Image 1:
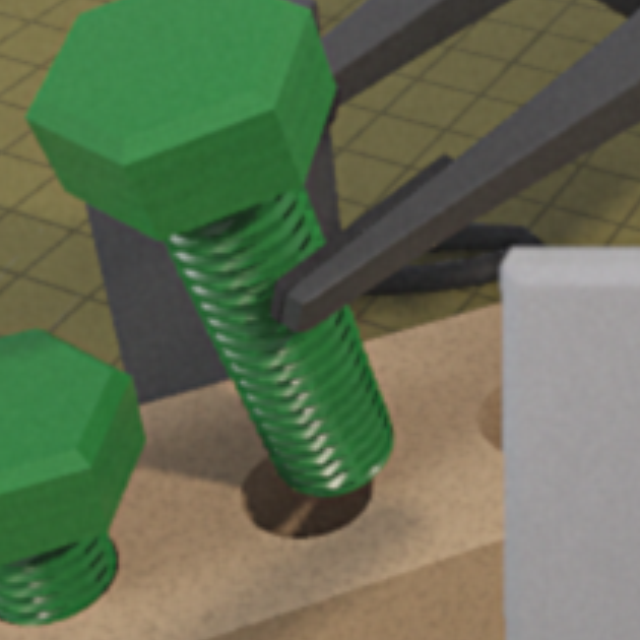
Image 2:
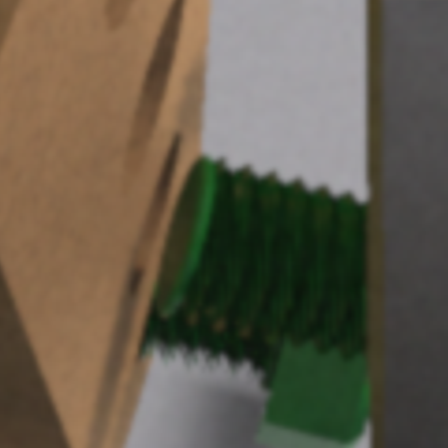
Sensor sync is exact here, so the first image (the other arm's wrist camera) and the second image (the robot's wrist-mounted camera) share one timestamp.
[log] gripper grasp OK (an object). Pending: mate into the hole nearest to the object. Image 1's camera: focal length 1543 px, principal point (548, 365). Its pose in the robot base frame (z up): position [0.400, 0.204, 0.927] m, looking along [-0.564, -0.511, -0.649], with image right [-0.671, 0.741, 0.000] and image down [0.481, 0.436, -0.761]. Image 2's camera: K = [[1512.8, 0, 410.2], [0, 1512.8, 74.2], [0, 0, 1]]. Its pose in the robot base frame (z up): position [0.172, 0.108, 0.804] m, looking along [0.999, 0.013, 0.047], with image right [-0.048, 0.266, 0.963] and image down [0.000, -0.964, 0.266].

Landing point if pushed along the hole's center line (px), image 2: (147, 224)
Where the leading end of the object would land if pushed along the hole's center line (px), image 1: (337, 465)
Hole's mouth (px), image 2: (156, 213)
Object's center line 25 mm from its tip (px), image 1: (278, 315)
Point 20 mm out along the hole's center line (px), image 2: (355, 267)
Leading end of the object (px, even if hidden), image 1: (335, 448)
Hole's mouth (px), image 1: (307, 490)
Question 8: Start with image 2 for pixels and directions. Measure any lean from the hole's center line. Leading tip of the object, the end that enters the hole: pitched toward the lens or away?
Toward the lens
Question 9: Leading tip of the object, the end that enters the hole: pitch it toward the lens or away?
Away
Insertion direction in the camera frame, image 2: [-0.96, -0.27, -0.05]
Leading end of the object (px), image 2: (178, 232)
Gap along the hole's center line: 2.9 mm
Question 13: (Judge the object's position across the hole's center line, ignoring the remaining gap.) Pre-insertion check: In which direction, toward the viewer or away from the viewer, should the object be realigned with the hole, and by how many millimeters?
Away from the viewer, 5.4 mm
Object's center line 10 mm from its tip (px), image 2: (279, 258)
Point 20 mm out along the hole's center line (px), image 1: (289, 367)
